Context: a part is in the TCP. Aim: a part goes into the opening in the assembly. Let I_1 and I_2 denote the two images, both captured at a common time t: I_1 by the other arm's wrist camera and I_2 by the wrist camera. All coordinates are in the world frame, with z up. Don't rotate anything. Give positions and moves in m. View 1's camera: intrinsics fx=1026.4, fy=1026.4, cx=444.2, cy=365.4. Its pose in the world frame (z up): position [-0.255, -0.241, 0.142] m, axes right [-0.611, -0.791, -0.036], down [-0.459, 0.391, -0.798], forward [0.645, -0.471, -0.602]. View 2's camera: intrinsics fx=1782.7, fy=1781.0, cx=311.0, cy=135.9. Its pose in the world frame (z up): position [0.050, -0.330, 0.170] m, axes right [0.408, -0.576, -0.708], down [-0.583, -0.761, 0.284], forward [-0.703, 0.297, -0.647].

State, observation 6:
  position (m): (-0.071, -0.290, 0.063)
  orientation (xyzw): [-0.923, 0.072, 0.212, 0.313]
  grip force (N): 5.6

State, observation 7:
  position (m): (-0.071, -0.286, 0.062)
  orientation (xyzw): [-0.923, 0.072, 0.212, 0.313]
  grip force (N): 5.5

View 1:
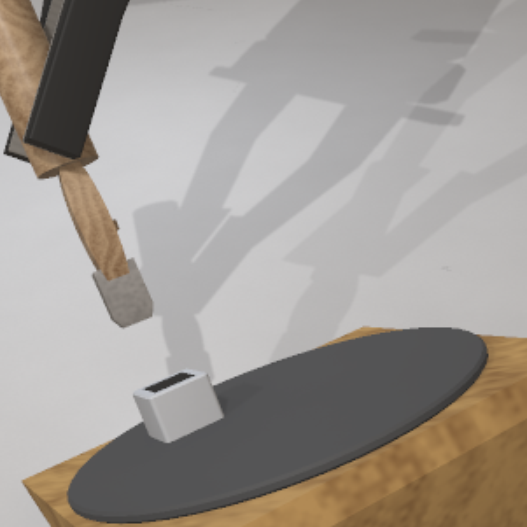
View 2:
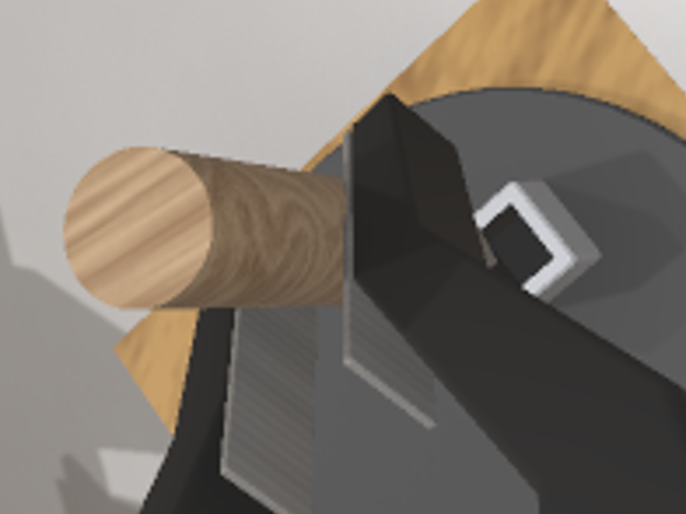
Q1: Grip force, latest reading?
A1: 5.5 N
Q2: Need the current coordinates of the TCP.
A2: (-0.071, -0.286, 0.062)
